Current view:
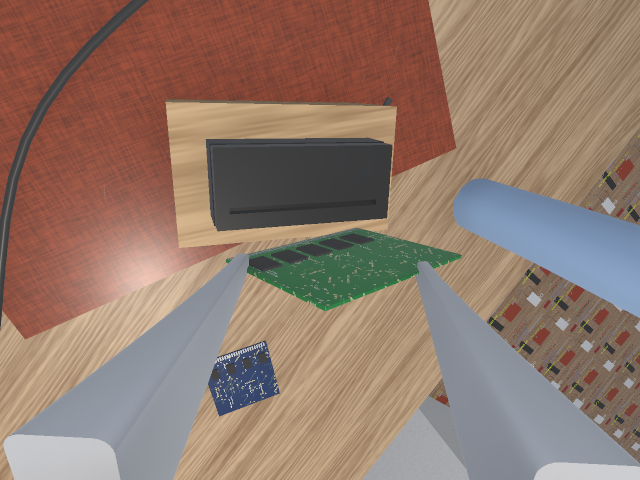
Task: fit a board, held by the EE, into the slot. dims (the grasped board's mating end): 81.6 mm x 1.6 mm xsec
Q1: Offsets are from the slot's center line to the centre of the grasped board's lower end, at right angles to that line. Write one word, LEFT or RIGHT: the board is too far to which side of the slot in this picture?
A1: LEFT

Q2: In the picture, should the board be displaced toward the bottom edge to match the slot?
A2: No

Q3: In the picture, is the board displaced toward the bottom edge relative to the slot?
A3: Yes

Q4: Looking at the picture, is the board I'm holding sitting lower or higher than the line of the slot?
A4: lower

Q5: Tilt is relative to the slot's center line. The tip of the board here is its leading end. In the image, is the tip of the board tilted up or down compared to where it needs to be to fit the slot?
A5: down

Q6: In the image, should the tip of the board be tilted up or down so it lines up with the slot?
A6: up

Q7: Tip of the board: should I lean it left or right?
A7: Right.

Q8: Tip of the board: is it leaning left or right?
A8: Left.

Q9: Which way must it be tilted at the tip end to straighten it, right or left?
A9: right
